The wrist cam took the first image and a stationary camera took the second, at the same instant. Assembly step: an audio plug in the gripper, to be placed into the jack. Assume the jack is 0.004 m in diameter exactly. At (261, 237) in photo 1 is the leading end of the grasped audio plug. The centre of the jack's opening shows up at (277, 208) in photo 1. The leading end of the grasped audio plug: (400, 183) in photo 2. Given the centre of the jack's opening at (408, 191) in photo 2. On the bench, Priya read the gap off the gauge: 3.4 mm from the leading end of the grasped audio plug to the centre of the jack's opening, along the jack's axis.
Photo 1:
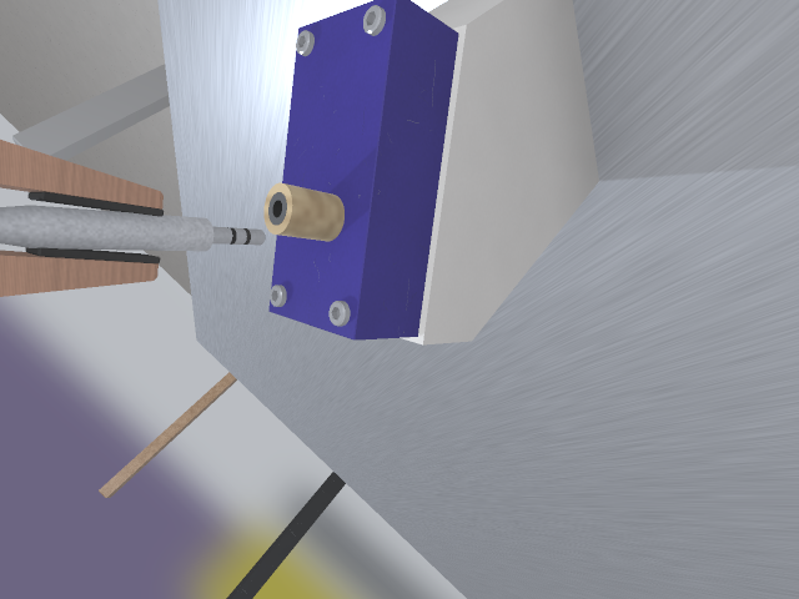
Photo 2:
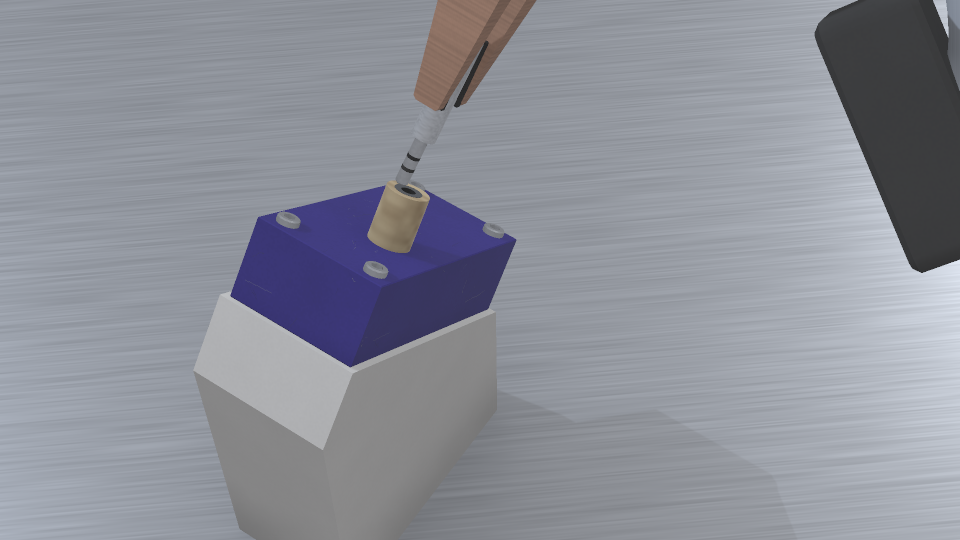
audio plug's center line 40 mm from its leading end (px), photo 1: (55, 228)
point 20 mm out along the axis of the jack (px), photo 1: (190, 193)
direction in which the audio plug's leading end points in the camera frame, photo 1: [0.60, -0.06, 0.79]
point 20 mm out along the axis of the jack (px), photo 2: (435, 121)
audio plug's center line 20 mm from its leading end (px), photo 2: (433, 116)
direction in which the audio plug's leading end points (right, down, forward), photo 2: [-0.42, 0.80, 0.42]
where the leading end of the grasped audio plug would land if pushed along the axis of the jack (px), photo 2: (396, 194)
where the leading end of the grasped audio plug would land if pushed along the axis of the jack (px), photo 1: (274, 238)
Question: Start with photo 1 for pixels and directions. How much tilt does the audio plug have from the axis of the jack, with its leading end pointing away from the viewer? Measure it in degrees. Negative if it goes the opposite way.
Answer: +7
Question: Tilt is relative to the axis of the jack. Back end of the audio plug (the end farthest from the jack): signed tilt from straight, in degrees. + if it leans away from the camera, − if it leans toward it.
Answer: -7°
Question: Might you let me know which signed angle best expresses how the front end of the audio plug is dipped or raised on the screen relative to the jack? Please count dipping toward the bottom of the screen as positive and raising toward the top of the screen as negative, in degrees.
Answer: -3°
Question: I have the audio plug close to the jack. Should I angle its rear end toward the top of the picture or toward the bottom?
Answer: Top
